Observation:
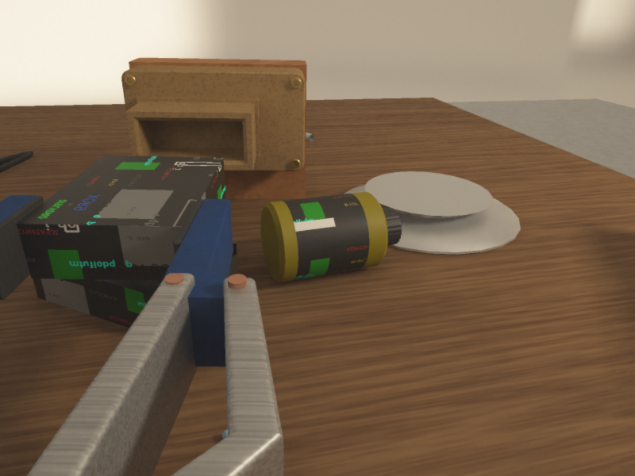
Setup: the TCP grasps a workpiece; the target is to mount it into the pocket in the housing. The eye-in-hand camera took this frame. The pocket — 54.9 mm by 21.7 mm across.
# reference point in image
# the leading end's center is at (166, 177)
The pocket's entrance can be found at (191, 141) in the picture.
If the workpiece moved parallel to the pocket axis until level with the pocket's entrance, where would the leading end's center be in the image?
(184, 151)
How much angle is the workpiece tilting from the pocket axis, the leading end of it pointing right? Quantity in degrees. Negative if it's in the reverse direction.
2.8
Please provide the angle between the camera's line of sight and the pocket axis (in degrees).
18.3
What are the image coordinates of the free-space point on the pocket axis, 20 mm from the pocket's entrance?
(184, 152)
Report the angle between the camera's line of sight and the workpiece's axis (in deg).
25.4
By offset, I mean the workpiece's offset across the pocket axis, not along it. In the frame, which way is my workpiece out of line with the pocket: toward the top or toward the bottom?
bottom
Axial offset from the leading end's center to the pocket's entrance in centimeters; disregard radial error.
4.42 cm
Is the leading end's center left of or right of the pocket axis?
Left
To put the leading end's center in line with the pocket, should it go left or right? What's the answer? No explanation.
Right
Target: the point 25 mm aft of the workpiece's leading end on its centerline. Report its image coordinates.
(150, 197)
